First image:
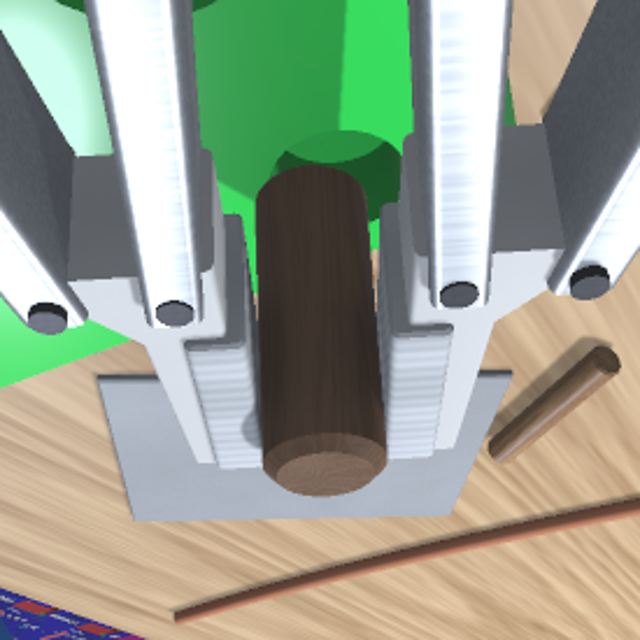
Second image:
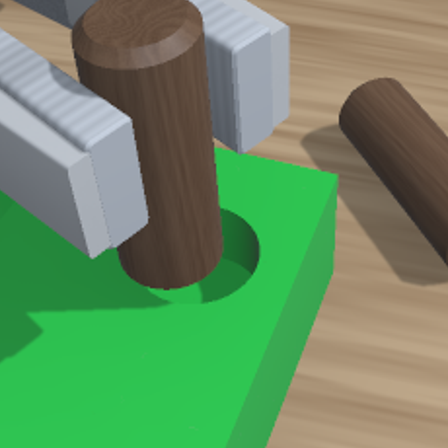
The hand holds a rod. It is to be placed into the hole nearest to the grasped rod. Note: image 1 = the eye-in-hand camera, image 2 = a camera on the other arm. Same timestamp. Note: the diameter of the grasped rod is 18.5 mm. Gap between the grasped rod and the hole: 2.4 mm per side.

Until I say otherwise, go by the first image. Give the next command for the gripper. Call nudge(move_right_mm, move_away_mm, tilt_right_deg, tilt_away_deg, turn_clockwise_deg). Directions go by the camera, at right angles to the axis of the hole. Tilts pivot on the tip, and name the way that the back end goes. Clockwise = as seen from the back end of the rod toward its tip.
nudge(4.8, 0.8, 0, 0, 0)
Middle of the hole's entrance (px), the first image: (338, 183)
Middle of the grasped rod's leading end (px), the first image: (310, 196)
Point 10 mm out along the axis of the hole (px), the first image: (341, 231)
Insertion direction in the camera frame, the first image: [-0.04, -0.93, 0.37]
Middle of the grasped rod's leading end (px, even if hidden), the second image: (171, 255)
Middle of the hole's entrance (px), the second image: (195, 252)
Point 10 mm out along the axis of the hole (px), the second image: (190, 215)
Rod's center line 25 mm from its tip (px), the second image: (155, 153)
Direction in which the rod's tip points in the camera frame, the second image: [0.00, 0.61, 0.80]
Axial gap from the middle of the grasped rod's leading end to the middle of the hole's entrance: 3.0 mm
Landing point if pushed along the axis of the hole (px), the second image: (173, 265)
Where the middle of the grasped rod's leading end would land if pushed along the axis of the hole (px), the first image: (309, 182)
